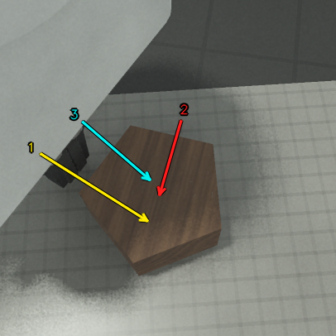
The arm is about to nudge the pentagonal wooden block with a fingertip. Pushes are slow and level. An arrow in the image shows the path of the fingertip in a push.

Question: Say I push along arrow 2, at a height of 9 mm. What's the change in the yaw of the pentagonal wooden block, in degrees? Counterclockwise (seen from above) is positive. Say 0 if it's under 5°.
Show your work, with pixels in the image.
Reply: The push goes from [181, 121] to [159, 194].
In the image, it goes mostly down.
The center of mass is at [156, 199].
The push's line passes through the center of mass.
Pushing down, through the center of mass, slides it with almost no turn.
Answer: 0
